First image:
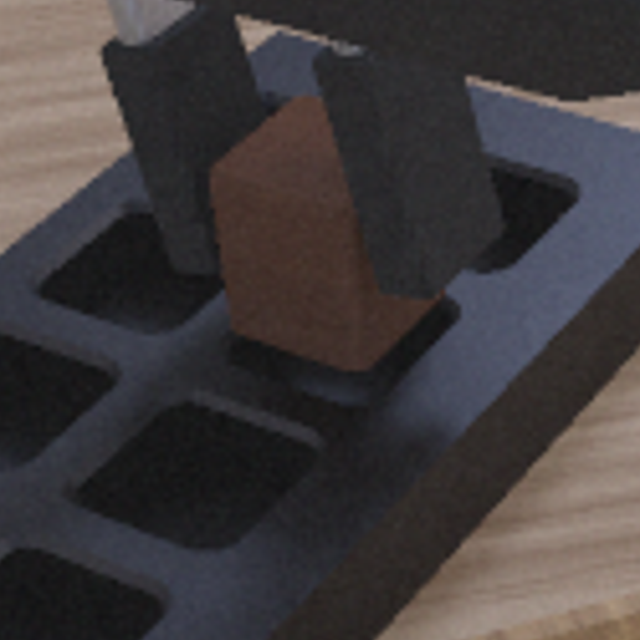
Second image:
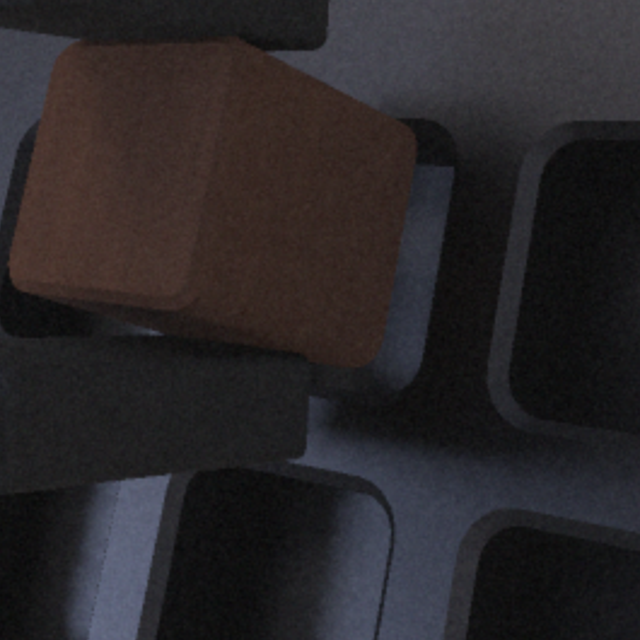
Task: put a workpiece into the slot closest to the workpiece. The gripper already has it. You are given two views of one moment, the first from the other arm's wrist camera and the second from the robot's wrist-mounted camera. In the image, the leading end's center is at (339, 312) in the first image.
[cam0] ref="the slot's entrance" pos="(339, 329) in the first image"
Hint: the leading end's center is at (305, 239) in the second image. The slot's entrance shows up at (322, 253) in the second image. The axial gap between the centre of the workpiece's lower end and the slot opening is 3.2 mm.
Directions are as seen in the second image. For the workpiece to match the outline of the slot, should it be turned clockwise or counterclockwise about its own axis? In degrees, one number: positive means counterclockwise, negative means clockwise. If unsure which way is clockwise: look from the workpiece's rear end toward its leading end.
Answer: 0
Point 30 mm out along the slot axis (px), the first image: (317, 132)
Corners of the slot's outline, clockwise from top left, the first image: (215, 352), (316, 259), (462, 306), (364, 404)
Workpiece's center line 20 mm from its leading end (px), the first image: (324, 181)
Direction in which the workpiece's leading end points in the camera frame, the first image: [0.06, 0.76, 0.65]
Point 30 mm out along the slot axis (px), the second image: (92, 162)
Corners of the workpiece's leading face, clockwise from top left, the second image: (242, 130), (417, 134), (376, 362), (200, 337)
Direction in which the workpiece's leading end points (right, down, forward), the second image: [0.67, 0.29, 0.68]
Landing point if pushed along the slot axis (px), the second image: (326, 247)
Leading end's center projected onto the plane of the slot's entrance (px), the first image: (341, 332)
